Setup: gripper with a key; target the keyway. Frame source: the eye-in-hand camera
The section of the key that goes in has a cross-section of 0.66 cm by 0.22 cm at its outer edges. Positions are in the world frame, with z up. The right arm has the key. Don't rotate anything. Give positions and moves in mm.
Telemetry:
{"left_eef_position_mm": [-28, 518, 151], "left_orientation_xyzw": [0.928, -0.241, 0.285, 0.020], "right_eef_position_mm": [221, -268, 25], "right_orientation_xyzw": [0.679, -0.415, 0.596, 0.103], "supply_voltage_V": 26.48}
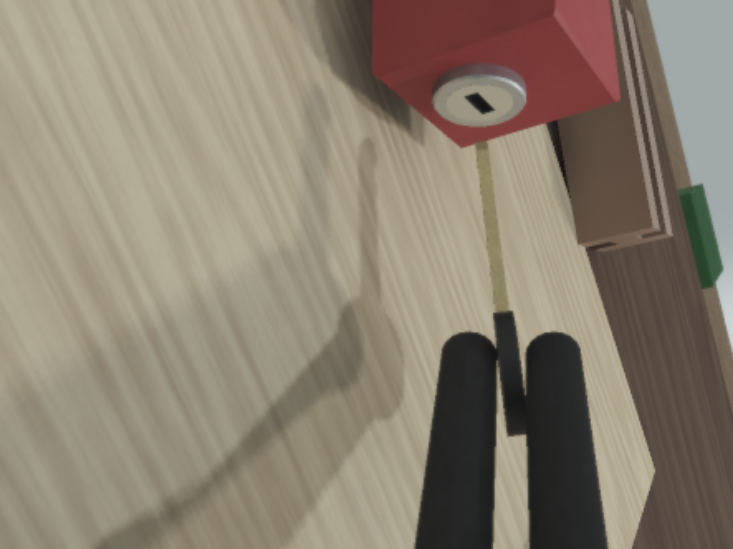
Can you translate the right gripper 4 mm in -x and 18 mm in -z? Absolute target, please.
[217, -268, 7]
